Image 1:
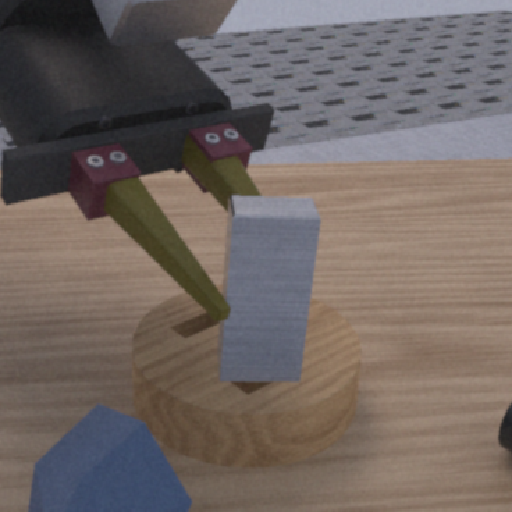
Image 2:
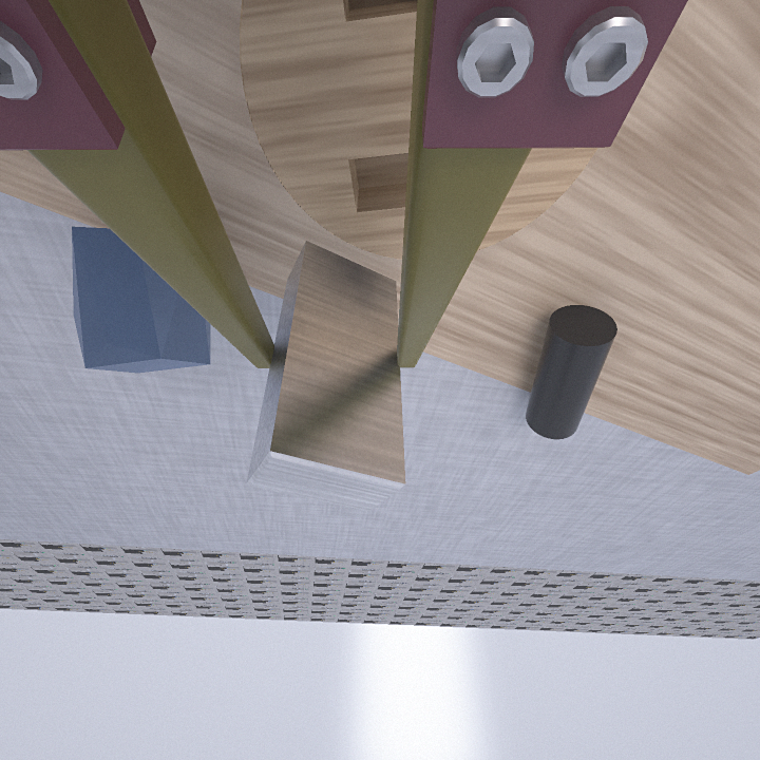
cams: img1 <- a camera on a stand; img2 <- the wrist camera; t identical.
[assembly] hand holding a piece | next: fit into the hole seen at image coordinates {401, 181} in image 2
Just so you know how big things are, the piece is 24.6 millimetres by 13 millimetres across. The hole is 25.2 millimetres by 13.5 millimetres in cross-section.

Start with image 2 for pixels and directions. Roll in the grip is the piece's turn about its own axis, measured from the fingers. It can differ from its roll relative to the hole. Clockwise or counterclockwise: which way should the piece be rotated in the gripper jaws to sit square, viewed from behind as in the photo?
Counterclockwise
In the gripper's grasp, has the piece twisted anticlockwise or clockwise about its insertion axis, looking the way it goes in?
Clockwise
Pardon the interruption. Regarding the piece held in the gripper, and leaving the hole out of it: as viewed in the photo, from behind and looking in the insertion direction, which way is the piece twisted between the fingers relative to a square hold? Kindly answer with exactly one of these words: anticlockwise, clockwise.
clockwise
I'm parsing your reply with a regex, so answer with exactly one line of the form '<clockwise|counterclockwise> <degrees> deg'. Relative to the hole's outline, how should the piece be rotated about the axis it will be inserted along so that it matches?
counterclockwise 36 deg
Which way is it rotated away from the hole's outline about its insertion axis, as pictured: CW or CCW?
CW
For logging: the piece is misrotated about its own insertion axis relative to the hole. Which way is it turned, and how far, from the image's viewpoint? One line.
clockwise 36 degrees
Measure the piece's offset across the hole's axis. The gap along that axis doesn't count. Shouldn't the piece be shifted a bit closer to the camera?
Yes
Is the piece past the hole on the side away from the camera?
Yes
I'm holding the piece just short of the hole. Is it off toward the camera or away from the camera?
It's off away from the camera.
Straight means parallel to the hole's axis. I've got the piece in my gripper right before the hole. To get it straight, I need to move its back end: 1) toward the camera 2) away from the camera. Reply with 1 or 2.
1
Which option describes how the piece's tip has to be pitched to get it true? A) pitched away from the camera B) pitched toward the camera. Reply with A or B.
A
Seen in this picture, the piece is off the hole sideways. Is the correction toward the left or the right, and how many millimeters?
Toward the right, 14.4 mm
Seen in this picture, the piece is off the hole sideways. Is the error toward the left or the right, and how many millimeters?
Toward the left, 14.4 mm
